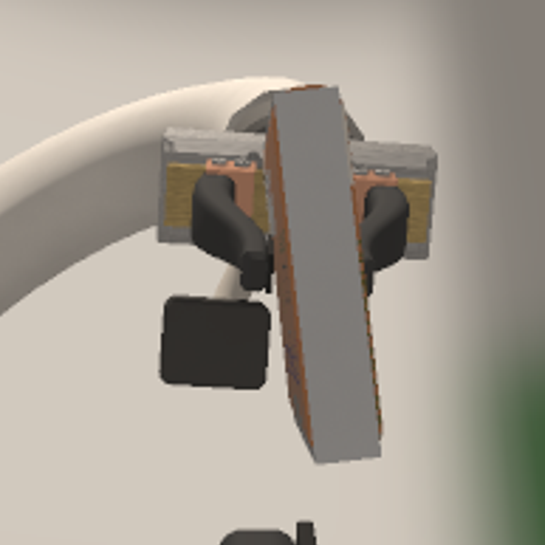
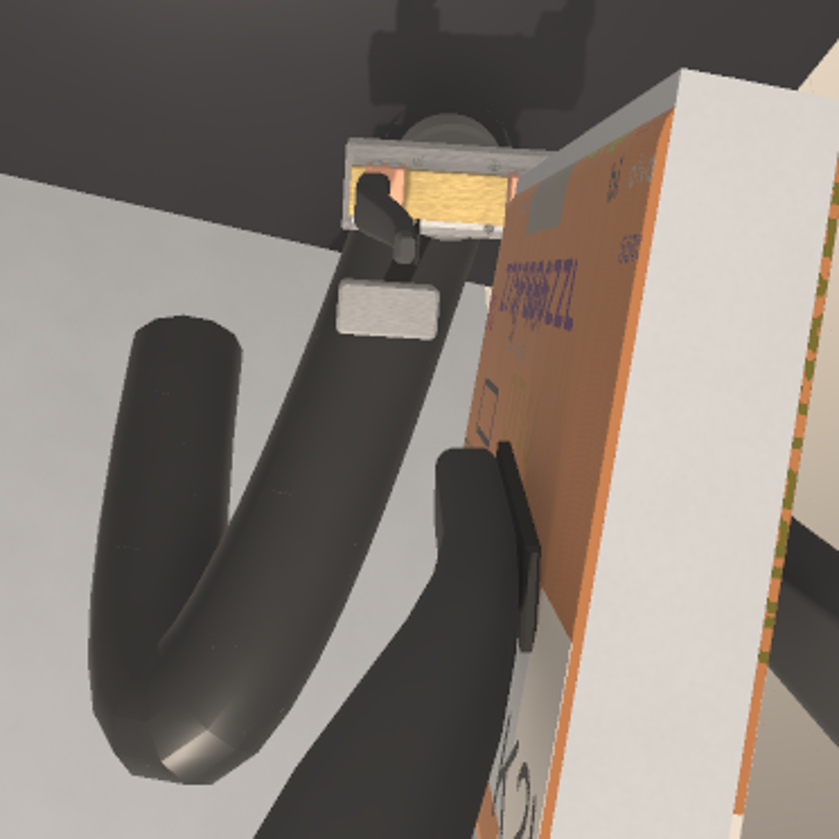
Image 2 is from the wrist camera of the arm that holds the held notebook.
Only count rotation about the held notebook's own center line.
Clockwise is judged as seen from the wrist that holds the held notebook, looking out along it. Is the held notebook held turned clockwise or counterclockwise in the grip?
clockwise
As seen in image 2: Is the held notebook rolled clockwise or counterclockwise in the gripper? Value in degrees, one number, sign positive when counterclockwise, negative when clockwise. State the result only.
-10
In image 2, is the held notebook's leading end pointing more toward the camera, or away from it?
away
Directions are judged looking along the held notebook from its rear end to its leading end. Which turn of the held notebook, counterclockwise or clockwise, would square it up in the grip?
counterclockwise
